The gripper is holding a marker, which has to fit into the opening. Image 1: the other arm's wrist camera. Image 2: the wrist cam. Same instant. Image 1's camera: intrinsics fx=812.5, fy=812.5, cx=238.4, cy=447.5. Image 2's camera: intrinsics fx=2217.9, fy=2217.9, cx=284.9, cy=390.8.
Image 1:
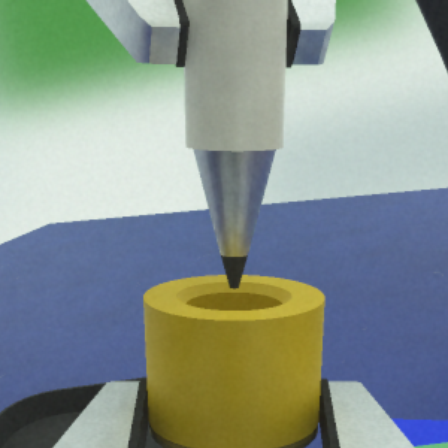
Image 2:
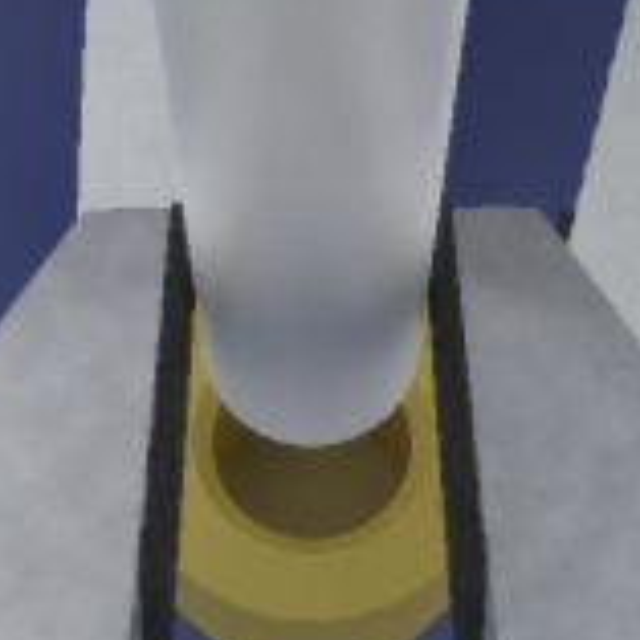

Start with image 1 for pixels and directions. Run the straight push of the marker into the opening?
Yes. It's lined up and straight, so slide it straight in.
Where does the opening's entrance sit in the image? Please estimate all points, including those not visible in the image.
(234, 295)
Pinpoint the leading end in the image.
(234, 287)
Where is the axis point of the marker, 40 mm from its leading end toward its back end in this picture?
(234, 26)
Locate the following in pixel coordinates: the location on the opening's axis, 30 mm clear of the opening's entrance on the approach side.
(234, 107)
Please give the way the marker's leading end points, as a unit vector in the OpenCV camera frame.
[-0.01, 0.91, 0.42]
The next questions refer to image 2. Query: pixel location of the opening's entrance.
(311, 436)
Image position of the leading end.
(311, 432)
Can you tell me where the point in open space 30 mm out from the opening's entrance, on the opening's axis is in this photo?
(311, 315)
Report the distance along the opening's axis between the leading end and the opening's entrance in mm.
1.4 mm
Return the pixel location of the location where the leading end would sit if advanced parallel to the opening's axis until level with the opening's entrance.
(311, 436)
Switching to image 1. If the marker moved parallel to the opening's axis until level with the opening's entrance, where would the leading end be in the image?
(234, 295)
